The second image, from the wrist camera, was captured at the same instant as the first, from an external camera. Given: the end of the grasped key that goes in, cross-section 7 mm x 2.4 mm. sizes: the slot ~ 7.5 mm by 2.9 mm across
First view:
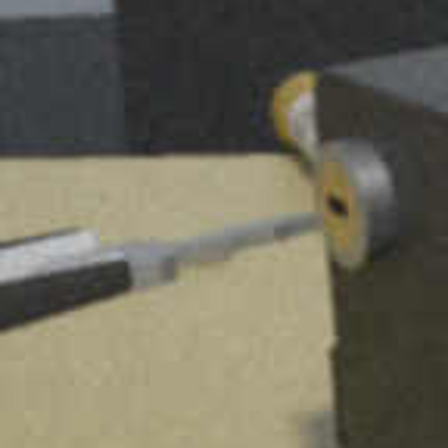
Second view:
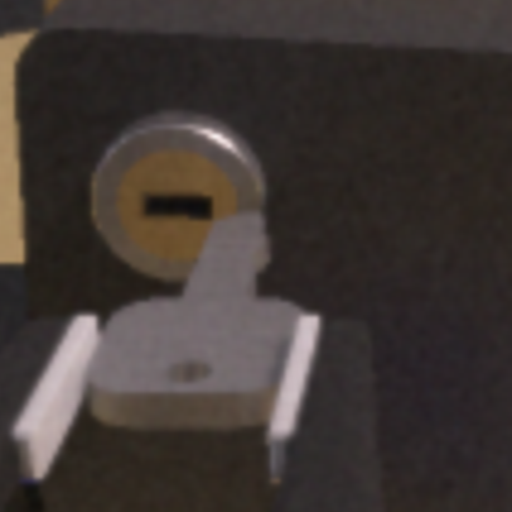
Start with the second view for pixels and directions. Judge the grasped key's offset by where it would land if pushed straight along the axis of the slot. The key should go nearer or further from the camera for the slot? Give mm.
Further, 3 mm.

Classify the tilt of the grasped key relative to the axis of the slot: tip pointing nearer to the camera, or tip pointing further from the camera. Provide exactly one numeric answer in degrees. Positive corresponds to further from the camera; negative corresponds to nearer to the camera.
-5

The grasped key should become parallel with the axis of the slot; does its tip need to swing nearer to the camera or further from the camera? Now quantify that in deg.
5° further

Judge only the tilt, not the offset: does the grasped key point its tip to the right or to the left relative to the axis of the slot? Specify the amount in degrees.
5° right
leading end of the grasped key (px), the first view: (316, 220)
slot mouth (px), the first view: (337, 206)
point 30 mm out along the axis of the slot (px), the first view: (145, 245)
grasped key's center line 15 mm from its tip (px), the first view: (216, 245)
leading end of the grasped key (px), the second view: (252, 222)
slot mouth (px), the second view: (177, 206)
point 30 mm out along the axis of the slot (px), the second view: (147, 313)
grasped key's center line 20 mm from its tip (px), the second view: (221, 305)
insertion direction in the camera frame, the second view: [-0.10, -0.44, 0.89]
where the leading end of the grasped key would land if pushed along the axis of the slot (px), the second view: (255, 200)
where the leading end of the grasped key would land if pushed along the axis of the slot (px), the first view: (361, 211)

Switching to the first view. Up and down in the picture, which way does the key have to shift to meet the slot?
Up

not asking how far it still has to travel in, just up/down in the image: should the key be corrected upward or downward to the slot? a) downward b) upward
b
